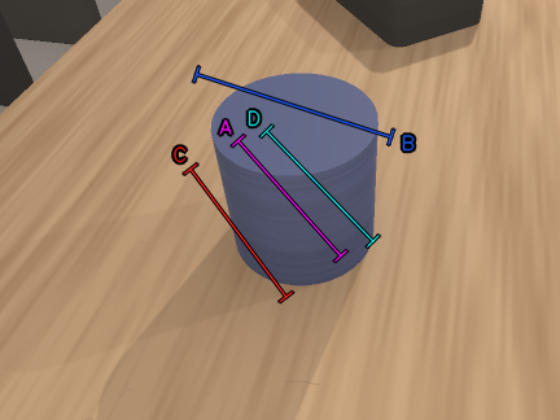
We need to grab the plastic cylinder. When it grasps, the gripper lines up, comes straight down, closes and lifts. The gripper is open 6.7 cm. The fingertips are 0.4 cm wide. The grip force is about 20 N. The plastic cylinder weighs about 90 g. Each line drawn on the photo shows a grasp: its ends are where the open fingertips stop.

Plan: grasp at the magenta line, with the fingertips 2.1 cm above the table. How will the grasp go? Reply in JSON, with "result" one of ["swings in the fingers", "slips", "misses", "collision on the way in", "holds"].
{"result": "holds"}
